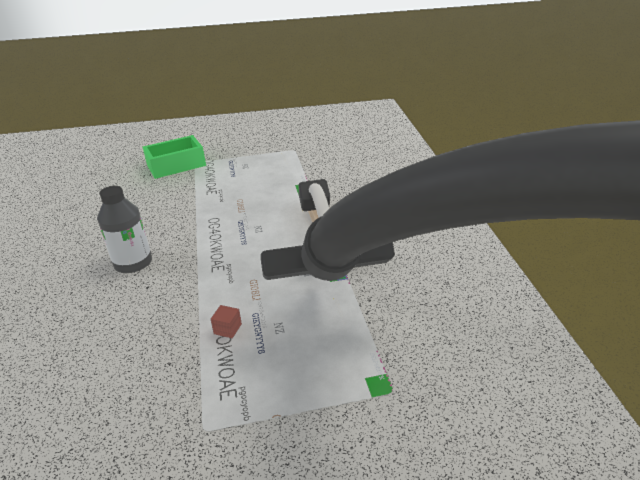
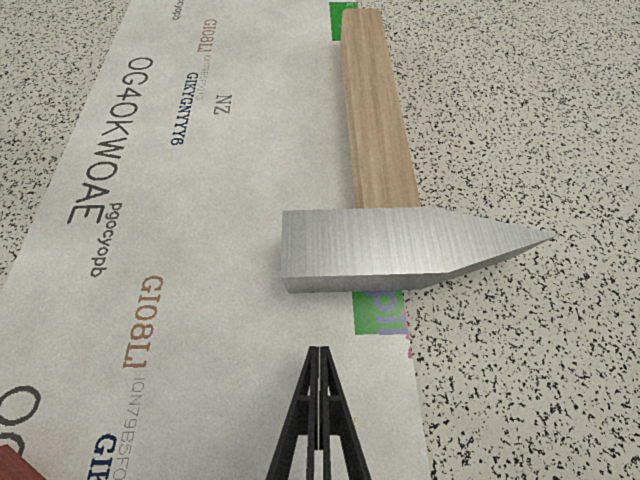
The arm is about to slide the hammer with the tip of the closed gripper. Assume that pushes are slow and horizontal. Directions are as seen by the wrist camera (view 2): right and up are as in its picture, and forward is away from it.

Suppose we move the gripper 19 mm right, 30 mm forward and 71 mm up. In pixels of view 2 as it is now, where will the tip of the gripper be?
(357, 188)

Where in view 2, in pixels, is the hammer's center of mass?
(384, 235)

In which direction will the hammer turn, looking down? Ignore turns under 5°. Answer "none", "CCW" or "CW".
CW

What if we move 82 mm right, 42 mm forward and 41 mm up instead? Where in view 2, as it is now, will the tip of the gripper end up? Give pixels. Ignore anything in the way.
(470, 247)
